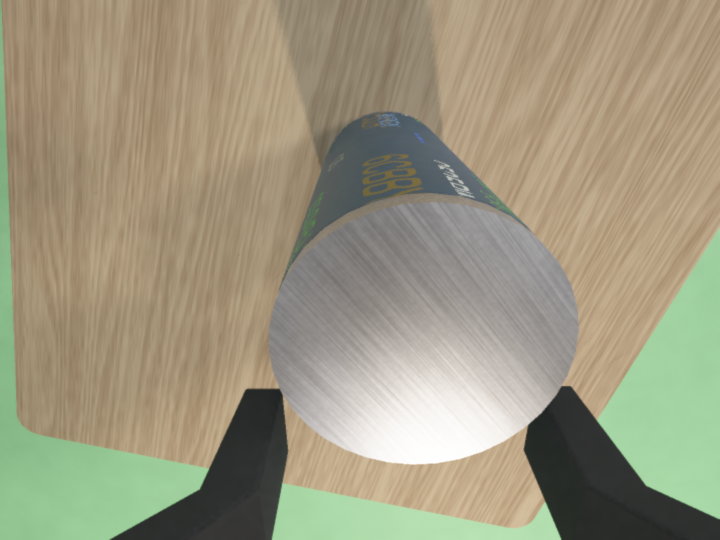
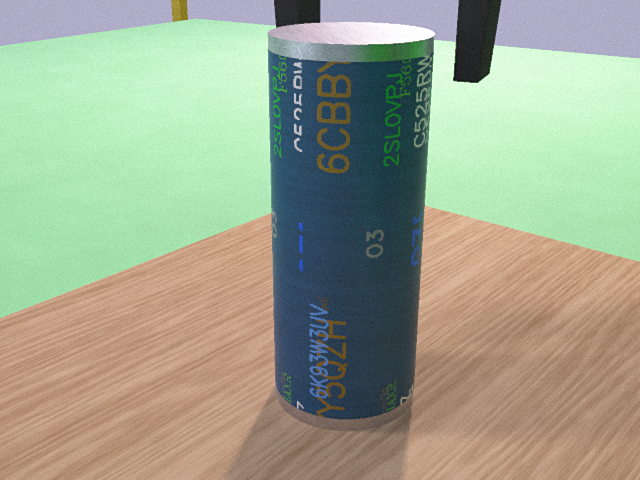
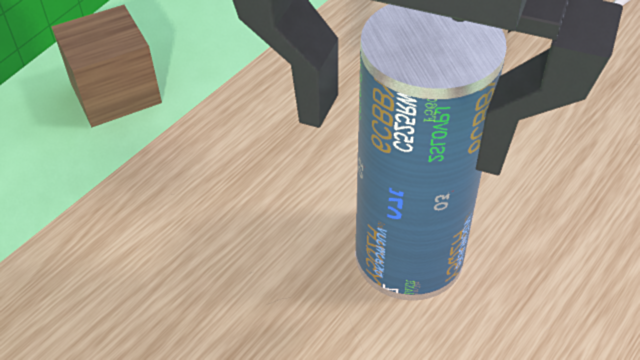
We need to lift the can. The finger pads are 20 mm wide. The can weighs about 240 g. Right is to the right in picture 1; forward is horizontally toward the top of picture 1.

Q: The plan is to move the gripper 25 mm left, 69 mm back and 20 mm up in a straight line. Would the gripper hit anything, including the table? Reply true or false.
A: false
